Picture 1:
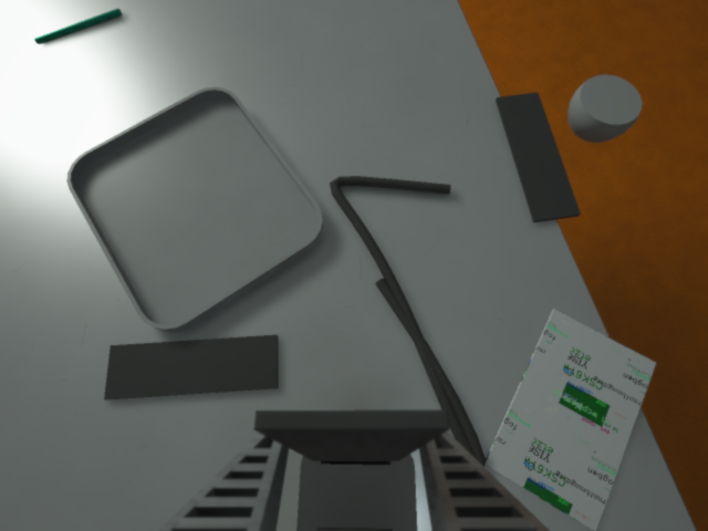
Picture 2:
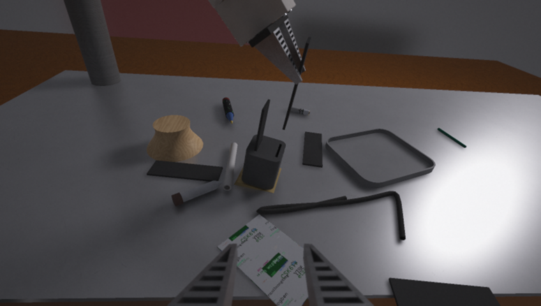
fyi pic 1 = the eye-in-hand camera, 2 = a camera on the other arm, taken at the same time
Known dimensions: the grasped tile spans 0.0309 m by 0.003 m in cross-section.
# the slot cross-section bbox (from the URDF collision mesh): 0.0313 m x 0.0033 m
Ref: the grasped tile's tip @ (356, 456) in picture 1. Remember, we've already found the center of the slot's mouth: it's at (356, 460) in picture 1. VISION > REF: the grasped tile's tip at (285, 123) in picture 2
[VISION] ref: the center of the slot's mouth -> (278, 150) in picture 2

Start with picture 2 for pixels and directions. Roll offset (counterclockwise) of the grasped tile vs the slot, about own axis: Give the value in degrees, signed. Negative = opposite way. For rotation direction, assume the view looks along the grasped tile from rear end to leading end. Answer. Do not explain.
1
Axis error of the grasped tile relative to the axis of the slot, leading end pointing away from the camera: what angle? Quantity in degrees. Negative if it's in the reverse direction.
0
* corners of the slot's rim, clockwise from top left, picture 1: (321, 455), (391, 457), (391, 465), (320, 464)
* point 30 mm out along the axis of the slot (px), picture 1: (356, 458)
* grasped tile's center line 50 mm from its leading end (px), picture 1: (354, 445)
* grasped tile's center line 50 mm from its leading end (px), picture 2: (296, 85)
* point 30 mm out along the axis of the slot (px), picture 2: (283, 131)
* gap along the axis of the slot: 41.1 mm
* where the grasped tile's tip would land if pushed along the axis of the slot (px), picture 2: (278, 150)
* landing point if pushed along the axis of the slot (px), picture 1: (355, 460)
